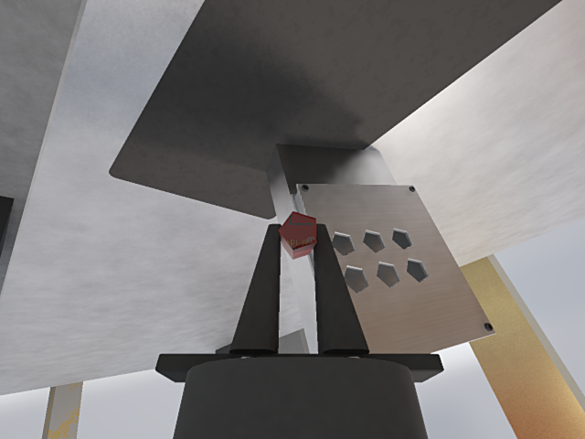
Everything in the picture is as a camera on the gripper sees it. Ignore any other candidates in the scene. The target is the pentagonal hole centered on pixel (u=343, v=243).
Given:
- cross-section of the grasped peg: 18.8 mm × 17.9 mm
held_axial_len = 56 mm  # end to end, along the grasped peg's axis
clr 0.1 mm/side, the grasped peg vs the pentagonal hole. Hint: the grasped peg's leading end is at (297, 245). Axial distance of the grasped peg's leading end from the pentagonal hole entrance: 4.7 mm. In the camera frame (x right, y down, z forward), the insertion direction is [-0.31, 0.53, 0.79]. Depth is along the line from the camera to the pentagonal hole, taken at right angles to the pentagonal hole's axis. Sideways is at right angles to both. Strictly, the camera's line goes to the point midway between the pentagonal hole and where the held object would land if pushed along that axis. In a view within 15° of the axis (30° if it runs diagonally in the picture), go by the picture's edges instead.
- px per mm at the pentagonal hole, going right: 1.4
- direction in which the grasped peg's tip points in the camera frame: [0.00, 0.23, 0.97]
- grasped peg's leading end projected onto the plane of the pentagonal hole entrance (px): (295, 248)
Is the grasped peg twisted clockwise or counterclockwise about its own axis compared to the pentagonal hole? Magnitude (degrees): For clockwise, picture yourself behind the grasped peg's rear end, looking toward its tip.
clockwise, 11°
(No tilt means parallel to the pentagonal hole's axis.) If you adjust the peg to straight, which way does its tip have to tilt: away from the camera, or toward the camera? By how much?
Toward the camera, 27 degrees
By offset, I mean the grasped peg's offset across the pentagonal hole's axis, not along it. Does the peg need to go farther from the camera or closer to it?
Farther from the camera, by 31 mm.
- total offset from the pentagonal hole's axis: 3.9 cm
